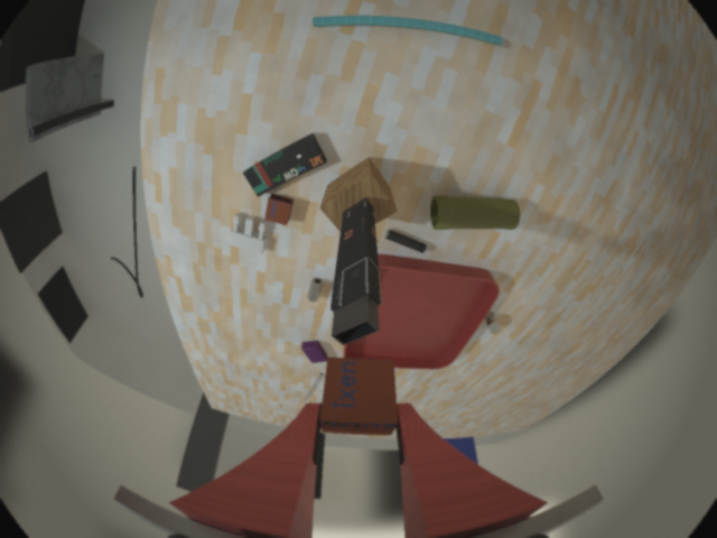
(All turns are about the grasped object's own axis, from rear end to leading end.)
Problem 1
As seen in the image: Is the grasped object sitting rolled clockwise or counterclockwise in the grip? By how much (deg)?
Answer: clockwise, 3.3°
